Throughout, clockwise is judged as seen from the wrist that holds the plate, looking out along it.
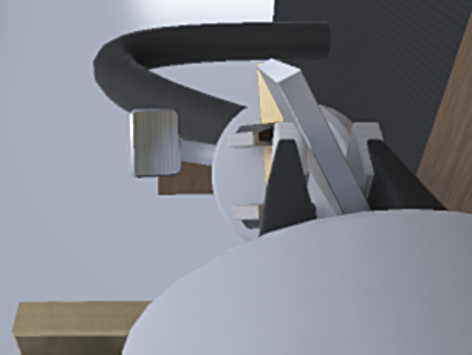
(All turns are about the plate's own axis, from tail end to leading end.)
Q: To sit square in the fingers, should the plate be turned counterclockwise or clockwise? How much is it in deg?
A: clockwise, 28 degrees

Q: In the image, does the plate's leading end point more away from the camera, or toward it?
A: away
